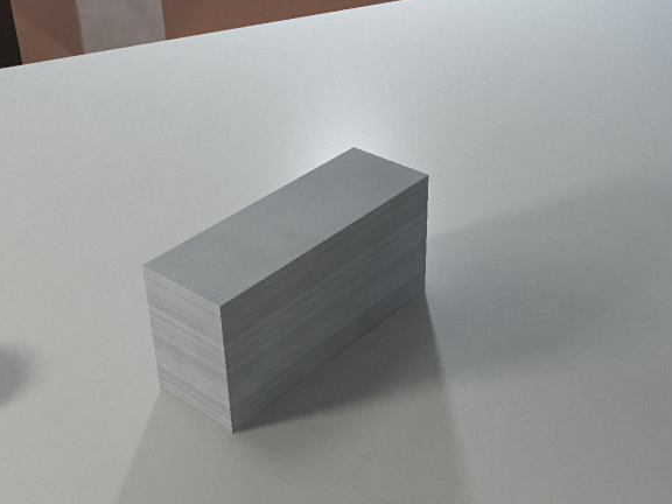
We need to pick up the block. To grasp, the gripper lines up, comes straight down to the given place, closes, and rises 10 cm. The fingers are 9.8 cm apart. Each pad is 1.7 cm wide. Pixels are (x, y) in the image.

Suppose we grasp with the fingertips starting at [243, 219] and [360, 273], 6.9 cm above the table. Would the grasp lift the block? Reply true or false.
true
